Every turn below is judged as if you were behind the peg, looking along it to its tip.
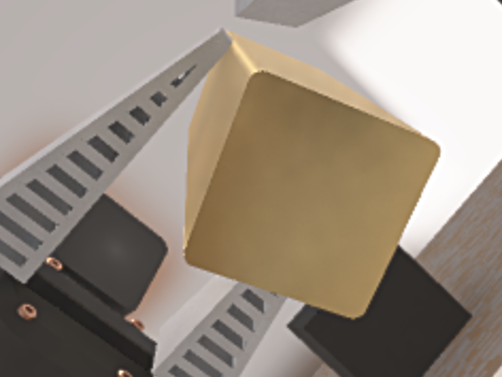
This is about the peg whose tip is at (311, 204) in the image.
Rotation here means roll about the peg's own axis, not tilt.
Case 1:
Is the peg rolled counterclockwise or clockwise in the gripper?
clockwise
